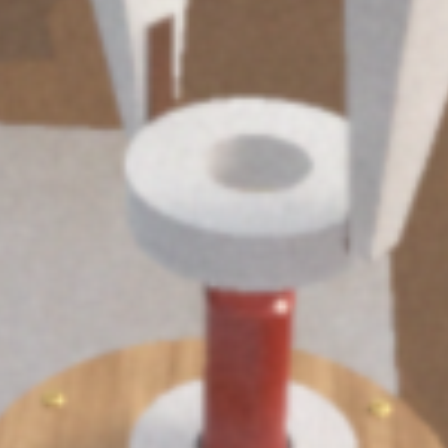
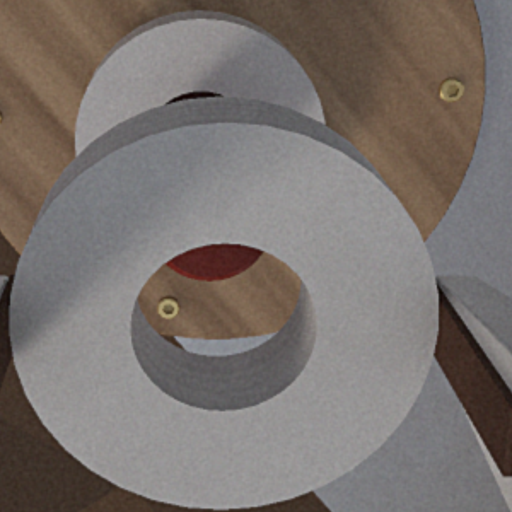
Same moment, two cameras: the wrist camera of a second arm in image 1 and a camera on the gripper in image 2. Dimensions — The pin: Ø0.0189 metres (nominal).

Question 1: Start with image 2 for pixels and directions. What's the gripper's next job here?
It's lined up and straight, so guide it straight on.
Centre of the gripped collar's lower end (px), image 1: (254, 217)
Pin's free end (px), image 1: (249, 286)
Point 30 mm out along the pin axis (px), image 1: (254, 160)
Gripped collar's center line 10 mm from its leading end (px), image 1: (256, 174)
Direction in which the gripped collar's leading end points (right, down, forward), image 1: [-0.06, 0.80, 0.60]
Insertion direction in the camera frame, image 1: [-0.06, 0.80, 0.60]
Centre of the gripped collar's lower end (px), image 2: (217, 282)
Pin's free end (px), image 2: (210, 228)
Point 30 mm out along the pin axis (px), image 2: (222, 326)
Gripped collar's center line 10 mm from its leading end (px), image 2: (222, 318)
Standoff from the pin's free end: 16.4 mm
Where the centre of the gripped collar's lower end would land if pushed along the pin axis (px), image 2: (212, 234)
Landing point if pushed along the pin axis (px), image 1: (252, 283)
